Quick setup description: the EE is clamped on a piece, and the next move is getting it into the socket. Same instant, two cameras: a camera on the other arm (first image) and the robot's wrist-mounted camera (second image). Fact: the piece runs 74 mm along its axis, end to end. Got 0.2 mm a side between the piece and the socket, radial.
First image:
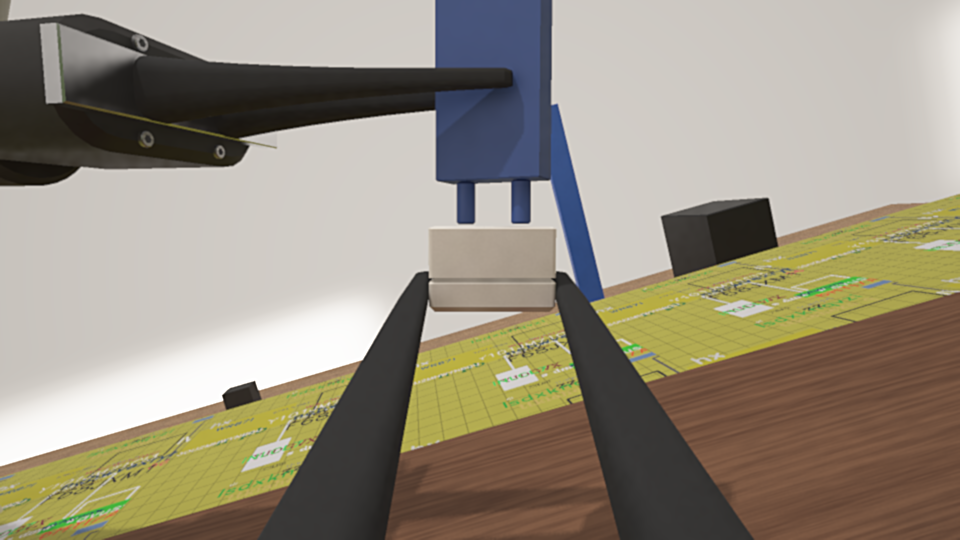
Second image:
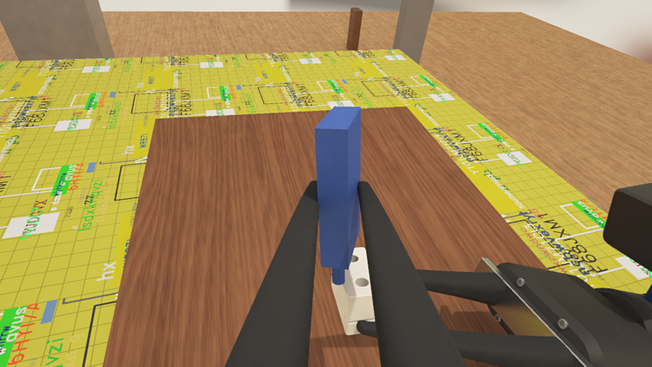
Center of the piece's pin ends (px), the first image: (492, 224)
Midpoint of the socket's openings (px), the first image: (491, 226)
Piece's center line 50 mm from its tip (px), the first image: (493, 57)
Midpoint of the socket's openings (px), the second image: (356, 269)
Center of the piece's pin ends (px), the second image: (342, 269)
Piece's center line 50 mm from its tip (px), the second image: (340, 173)
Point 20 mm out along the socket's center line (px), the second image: (358, 234)
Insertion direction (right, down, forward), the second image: [-0.01, 0.91, 0.42]
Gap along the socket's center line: 1 mm
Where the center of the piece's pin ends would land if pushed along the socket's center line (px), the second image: (342, 270)
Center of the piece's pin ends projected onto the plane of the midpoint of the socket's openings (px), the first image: (492, 226)

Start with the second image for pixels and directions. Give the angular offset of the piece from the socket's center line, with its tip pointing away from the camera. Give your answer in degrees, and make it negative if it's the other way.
0.5

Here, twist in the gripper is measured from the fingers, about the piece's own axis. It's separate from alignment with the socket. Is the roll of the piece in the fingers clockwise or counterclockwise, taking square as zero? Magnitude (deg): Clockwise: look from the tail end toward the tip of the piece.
Clockwise, 12.0°

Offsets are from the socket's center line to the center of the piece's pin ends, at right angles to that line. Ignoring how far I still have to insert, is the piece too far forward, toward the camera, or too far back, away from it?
It's too far forward.

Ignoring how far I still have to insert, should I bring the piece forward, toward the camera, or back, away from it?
I should bring it back.

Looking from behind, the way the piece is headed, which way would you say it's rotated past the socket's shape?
Clockwise.

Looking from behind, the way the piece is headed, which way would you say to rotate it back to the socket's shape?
Counterclockwise.

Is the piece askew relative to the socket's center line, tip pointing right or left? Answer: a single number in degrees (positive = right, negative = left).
2.1

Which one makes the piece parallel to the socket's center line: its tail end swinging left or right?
Right

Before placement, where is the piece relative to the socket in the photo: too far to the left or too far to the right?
It's too far to the left.

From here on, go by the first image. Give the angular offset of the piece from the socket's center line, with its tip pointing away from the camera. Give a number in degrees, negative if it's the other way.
-2.2
